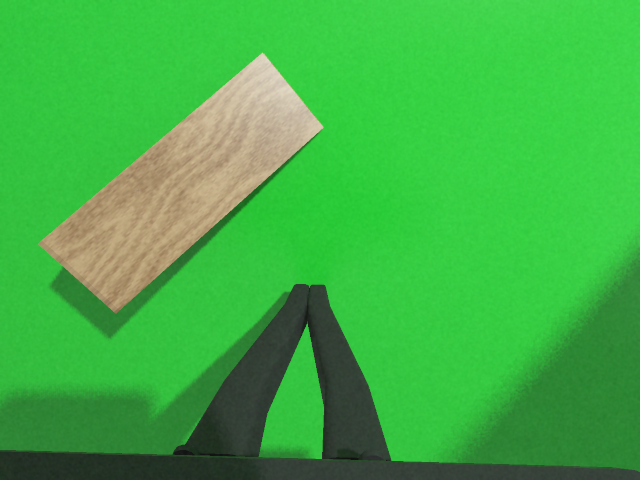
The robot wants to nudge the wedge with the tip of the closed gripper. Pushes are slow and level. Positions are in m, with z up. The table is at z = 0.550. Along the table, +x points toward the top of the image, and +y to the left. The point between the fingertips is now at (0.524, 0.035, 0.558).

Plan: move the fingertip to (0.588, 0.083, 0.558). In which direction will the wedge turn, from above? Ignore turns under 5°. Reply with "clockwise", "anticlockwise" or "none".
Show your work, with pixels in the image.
The push goes from (309, 295) to (172, 129).
In the image, it goes mostly up.
The center of mass is at (172, 200). Projected to the push's height, it's at (176, 197).
The push's line passes right of the center of mass.
Pushing up, right of the center of mass, turns it counterclockwise.
Answer: anticlockwise

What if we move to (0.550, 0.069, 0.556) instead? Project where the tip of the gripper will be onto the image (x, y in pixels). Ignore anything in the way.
(220, 231)

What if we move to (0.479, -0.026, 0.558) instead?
(452, 391)
